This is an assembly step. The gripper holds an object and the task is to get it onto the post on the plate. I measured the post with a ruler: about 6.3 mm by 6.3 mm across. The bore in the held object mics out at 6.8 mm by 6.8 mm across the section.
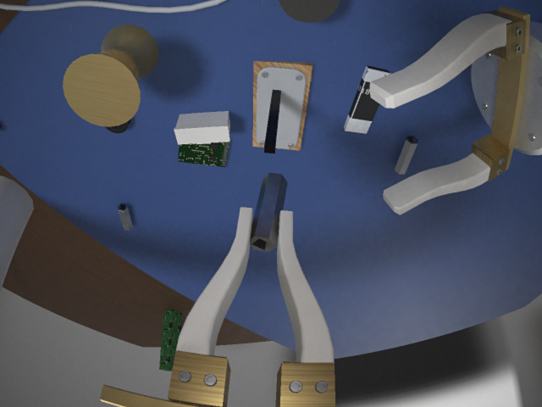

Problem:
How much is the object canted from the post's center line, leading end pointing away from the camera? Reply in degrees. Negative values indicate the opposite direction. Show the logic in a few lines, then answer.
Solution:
If it were straight, the object would be seen about 48° from end-on
It's seen about 46° from end-on
Its tail end leans 48 - 46 = 2° nearer to the camera, so its leading end points further from the camera
Answer: 2
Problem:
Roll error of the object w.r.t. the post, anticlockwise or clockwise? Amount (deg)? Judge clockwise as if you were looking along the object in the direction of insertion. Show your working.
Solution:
Across its leading end, its midline runs from [266, 175] to [284, 185]
Matched to the post, that would run from [264, 179] to [286, 182]
So it's rolled about 28° clockwise
Answer: Clockwise, 28 degrees
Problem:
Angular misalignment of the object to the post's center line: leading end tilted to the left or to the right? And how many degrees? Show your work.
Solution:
Leading end at [275, 180]
30 mm back along its center line: [265, 227]
If it were straight, that would be at [270, 229]
The difference has a component of 5.6 px to the left
At about 2.18 px/mm, that's 5.6 / 2.18 = 2.6 mm
Its tail end leans asin(2.6 / 30) = 5° that way, so its leading end points to the right
Answer: Right, 5 degrees
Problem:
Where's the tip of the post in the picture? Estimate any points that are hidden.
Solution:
[269, 149]
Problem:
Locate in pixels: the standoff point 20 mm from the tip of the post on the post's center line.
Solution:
[266, 174]
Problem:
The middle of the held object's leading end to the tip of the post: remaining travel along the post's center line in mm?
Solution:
22.5 mm
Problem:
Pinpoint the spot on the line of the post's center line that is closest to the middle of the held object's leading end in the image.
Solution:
[266, 178]
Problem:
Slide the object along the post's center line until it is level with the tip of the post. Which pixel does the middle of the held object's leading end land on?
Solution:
[278, 151]
